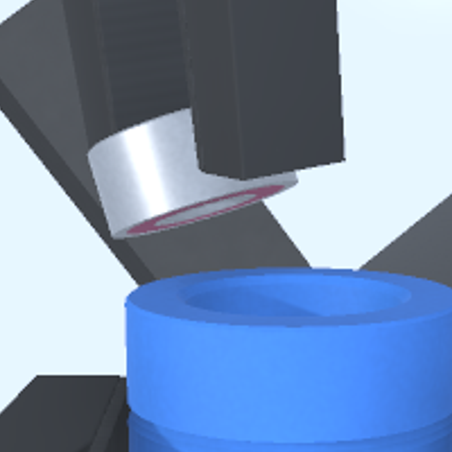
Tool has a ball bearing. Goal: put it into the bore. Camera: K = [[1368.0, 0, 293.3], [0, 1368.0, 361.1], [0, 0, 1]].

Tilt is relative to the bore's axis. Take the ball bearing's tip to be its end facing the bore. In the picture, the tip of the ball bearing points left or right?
right
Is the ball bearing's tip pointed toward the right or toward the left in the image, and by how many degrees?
Toward the right, 16°
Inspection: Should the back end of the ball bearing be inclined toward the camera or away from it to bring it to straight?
The back end should be inclined 12° toward the camera.
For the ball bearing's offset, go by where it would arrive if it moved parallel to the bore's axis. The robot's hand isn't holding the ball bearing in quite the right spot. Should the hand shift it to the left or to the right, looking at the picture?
It should shift it to the right.
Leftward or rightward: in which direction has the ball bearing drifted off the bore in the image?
Leftward
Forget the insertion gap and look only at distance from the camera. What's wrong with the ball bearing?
Too far from the camera.
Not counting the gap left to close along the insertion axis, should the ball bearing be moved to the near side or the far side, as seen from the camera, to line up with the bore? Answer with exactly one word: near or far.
near
